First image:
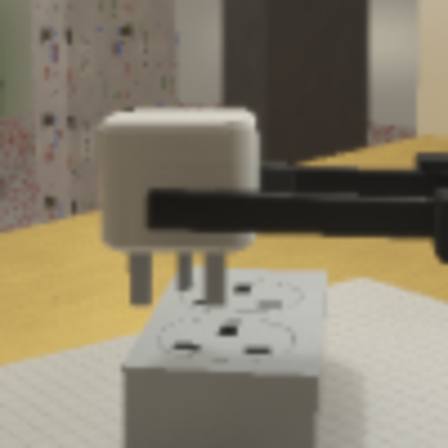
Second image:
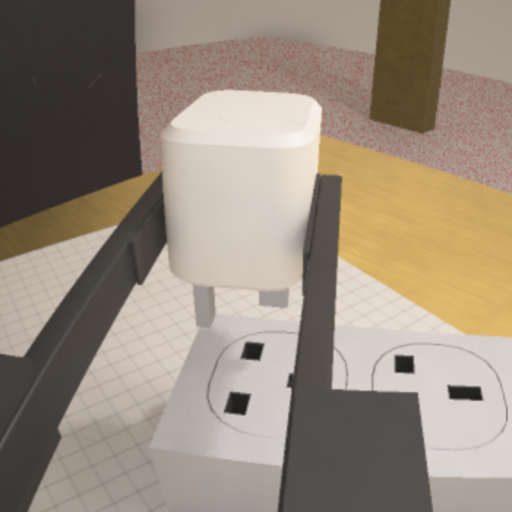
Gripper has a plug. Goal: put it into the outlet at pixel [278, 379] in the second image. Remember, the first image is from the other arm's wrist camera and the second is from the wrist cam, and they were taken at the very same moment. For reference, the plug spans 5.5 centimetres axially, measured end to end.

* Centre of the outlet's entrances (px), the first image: (225, 338)
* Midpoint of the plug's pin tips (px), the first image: (182, 295)
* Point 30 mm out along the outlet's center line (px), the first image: (226, 246)
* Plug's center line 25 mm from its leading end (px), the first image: (180, 215)
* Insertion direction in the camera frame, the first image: [0.02, 0.97, 0.24]
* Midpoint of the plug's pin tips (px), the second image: (247, 301)
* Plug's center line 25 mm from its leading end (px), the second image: (246, 221)
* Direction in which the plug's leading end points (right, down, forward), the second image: [-0.10, 0.88, 0.47]
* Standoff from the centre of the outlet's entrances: 17 mm
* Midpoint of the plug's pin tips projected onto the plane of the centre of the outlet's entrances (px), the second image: (250, 348)
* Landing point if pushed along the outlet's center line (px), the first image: (182, 347)
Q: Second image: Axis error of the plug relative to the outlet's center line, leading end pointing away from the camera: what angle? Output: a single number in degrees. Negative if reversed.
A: -1
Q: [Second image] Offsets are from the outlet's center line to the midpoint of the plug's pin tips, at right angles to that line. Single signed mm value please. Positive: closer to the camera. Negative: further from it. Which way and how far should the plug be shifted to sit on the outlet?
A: 14
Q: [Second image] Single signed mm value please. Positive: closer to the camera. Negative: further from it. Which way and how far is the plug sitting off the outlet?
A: -14
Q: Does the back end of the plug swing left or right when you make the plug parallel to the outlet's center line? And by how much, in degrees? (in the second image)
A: 1° left
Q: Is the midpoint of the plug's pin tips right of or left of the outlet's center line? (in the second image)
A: Left
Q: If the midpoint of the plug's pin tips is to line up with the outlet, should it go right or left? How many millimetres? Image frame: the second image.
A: 8 mm right
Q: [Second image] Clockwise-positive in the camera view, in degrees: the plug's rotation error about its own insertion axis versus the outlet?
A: -2°
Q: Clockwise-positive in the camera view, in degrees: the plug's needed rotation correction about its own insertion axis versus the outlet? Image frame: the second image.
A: 2°
